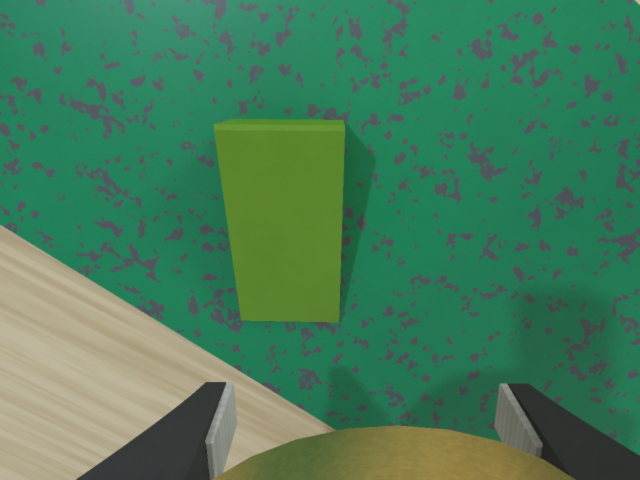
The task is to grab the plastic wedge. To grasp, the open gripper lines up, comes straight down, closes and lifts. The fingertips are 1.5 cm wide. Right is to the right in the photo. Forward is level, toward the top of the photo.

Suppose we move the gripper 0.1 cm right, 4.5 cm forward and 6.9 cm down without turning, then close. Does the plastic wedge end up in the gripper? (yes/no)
no

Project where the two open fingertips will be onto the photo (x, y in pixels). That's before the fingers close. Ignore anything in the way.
(265, 201) and (453, 200)

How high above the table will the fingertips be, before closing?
1.5 cm
